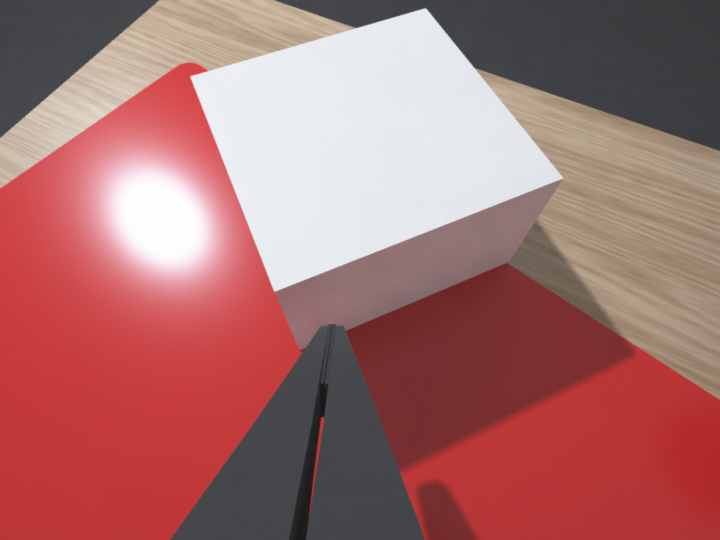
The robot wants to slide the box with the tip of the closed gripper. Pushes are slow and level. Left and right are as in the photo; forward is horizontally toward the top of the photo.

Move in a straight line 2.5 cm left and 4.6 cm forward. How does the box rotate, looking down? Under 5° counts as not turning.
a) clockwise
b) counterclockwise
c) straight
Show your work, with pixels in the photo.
The push goes from (332, 337) to (275, 231).
In the photo, it goes mostly up.
The center of mass is at (363, 177). Projected to the push's height, it's at (363, 143).
The push's line passes left of the center of mass.
Pushing up, left of the center of mass, turns it clockwise.
Answer: a

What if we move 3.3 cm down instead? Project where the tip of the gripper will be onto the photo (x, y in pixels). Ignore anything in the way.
(337, 361)

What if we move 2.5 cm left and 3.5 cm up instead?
(244, 301)

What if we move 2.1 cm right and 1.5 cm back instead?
(391, 377)

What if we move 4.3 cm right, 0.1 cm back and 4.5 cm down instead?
(431, 369)

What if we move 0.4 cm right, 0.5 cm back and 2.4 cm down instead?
(344, 366)

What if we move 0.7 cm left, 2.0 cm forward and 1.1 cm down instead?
(318, 299)

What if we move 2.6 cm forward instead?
(334, 275)

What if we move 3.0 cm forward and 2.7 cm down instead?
(337, 293)
